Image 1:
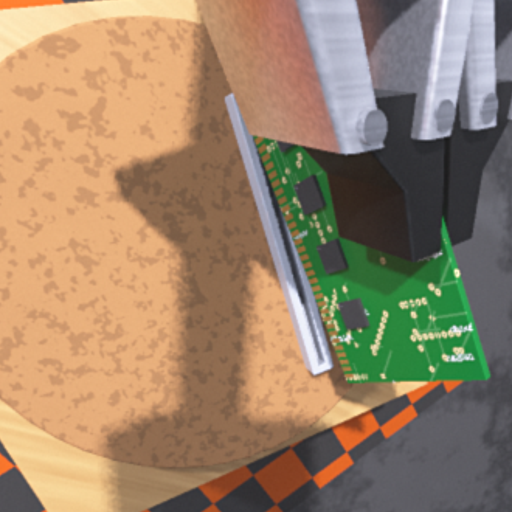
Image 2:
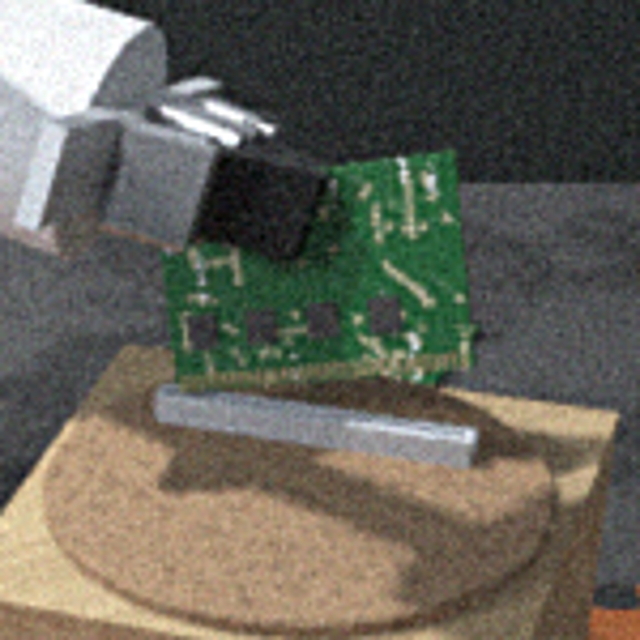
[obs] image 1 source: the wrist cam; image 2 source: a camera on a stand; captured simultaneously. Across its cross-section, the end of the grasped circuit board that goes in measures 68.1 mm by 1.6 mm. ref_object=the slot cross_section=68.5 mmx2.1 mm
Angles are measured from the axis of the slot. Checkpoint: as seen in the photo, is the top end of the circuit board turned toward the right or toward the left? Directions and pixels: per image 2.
left

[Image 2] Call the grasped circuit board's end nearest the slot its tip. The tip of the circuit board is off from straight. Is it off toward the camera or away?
toward

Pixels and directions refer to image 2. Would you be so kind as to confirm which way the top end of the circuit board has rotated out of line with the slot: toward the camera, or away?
Away

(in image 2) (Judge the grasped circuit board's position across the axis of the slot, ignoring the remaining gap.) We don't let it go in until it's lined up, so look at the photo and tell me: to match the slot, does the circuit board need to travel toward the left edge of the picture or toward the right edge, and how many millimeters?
Toward the left edge, 1.5 mm

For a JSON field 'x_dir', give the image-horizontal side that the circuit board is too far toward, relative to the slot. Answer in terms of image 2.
right

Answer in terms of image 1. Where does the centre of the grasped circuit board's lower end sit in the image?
[302, 258]

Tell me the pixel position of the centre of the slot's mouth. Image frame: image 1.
[289, 248]

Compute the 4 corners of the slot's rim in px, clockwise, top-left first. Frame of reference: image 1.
[244, 107], [253, 105], [325, 360], [318, 363]

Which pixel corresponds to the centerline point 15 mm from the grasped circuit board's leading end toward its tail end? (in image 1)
[336, 245]

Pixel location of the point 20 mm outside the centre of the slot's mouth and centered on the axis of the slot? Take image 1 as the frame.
[317, 258]

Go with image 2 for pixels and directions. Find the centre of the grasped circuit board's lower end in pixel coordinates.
[321, 380]

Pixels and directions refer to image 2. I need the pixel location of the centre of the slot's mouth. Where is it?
[312, 411]

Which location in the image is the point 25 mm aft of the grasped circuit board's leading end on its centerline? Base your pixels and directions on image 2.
[309, 272]

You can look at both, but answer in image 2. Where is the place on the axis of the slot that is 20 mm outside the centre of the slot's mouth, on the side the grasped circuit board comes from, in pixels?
[317, 334]

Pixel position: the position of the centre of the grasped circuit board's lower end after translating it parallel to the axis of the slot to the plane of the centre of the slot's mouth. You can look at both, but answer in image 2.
[319, 412]

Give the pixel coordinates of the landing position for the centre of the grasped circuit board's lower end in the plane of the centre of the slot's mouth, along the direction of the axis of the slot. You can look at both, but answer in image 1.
[291, 254]

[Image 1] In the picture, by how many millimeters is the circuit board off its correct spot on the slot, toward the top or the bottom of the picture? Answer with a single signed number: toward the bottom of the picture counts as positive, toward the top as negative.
+1.2 mm

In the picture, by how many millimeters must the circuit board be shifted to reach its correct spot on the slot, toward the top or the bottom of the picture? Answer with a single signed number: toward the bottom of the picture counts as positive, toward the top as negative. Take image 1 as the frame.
-1.2 mm

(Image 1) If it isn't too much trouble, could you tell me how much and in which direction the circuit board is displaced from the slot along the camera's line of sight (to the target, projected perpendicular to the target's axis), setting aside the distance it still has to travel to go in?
1.0 mm away from the camera

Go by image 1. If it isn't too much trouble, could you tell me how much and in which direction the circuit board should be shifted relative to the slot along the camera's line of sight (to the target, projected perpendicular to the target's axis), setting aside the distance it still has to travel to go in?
1.0 mm toward the camera
